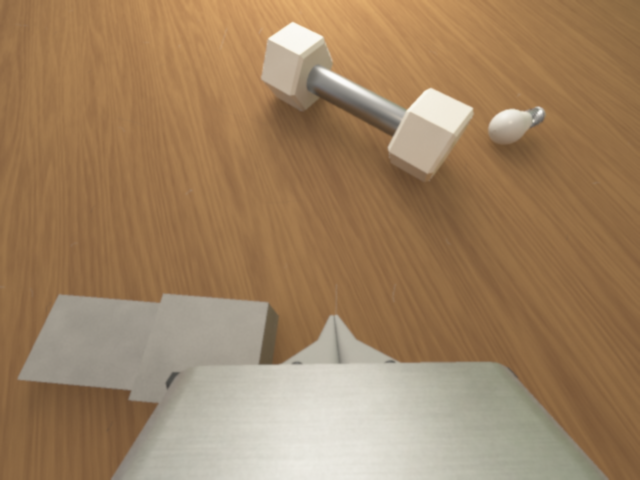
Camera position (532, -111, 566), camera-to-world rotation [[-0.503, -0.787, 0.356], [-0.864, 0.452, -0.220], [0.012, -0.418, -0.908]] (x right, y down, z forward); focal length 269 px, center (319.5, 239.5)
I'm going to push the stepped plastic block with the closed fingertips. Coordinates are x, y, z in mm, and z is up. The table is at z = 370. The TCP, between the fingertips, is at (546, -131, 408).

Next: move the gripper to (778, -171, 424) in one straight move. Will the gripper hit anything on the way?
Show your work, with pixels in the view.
Path of the gripper's tip: (333, 322) to (233, 50)
Height above the table: 38 mm to 54 mm
Nothing is in the way.
Answer: No.

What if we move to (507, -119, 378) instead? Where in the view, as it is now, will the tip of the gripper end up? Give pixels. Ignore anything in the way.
(348, 395)

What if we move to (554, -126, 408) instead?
(320, 314)

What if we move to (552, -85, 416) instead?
(252, 356)

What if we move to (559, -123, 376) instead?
(311, 317)
